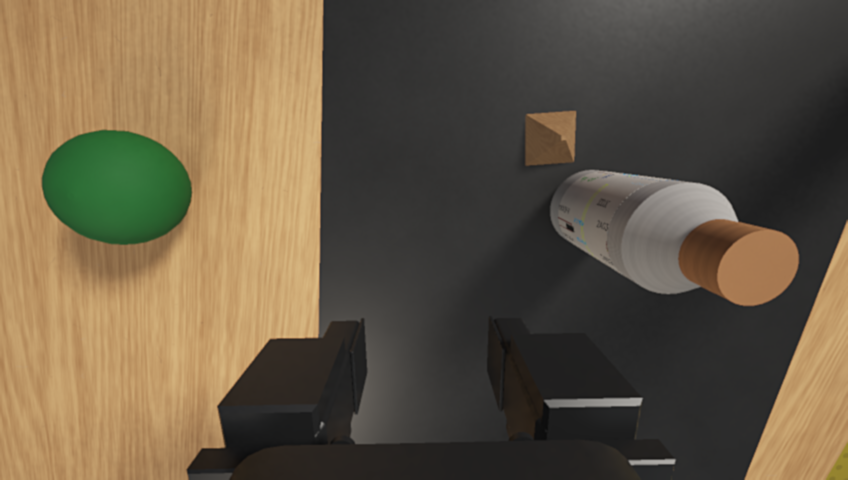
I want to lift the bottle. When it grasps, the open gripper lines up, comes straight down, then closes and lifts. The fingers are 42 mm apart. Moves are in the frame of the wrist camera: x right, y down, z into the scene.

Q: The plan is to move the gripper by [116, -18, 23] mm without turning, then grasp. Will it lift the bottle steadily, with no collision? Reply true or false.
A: true
